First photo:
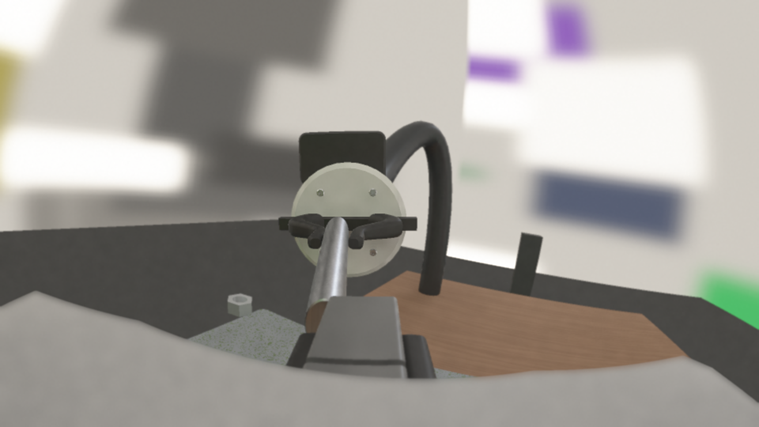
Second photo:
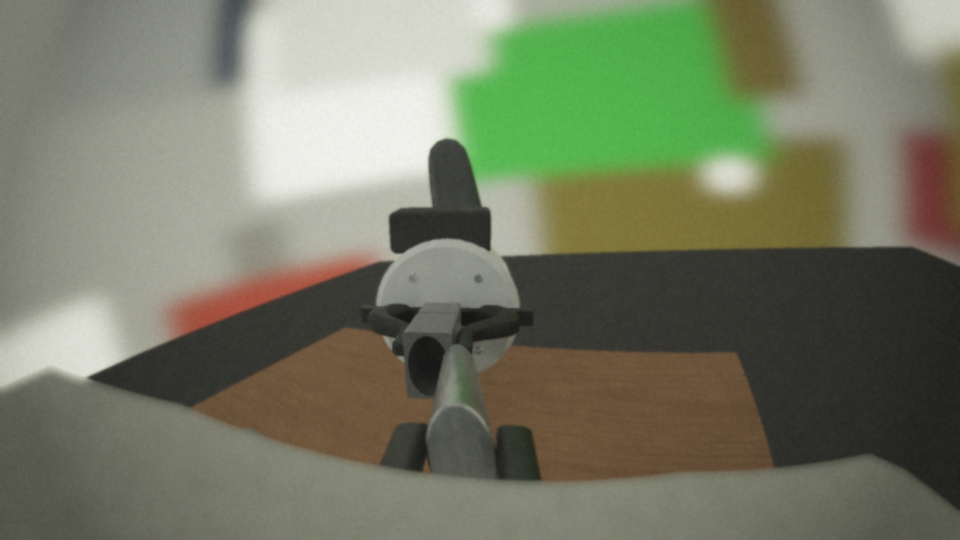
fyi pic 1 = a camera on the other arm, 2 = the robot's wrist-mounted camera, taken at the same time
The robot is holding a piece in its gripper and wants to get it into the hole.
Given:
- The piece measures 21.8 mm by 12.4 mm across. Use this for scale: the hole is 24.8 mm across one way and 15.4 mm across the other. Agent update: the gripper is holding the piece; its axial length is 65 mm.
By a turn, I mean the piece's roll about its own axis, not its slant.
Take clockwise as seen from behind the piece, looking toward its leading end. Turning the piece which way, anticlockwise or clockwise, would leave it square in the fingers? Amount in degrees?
9° clockwise

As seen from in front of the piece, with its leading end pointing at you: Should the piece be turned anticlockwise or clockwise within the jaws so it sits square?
anticlockwise
